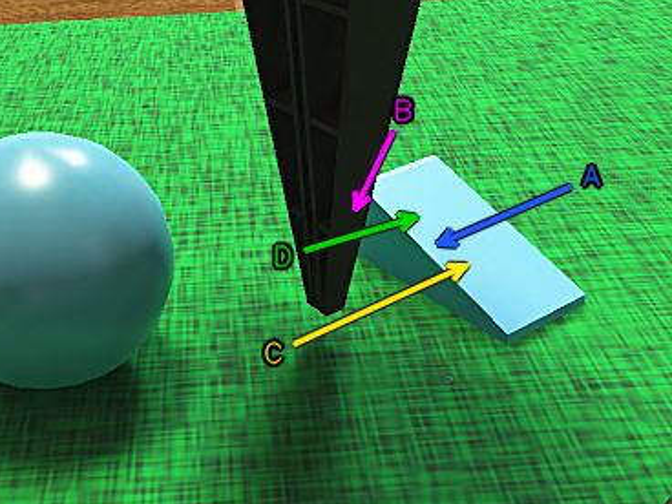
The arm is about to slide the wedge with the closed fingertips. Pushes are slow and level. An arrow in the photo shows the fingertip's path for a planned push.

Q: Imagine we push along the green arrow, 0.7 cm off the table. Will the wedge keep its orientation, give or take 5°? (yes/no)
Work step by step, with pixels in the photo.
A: The push goes from (306, 249) to (415, 217).
In the photo, it goes mostly right.
The center of mass is at (446, 242).
The push's line passes above the center of mass.
Pushing right, above the center of mass, turns it clockwise.
Answer: no
